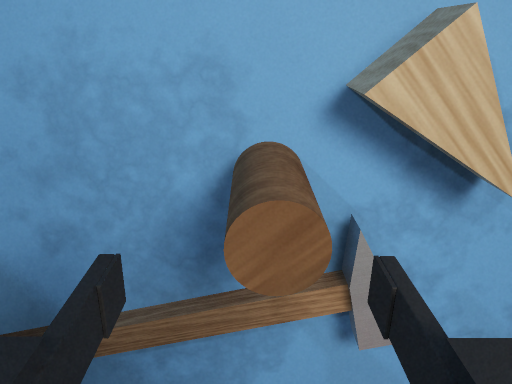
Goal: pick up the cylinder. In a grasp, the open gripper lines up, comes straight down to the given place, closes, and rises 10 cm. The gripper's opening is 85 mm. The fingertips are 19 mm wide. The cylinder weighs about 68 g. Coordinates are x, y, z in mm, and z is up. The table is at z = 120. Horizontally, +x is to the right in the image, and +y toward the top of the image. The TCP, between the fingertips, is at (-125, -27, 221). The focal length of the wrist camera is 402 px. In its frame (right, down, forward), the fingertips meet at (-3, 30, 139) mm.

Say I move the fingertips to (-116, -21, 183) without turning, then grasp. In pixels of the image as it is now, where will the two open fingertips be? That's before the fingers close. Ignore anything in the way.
(169, 214) and (367, 216)

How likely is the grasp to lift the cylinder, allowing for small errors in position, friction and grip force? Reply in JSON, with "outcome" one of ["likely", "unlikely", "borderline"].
{"outcome": "likely"}

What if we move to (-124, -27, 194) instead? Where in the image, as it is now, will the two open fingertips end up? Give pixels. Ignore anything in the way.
(145, 239) and (353, 241)

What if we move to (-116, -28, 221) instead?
(150, 280) and (395, 281)

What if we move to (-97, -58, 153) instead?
(221, 256) and (381, 257)
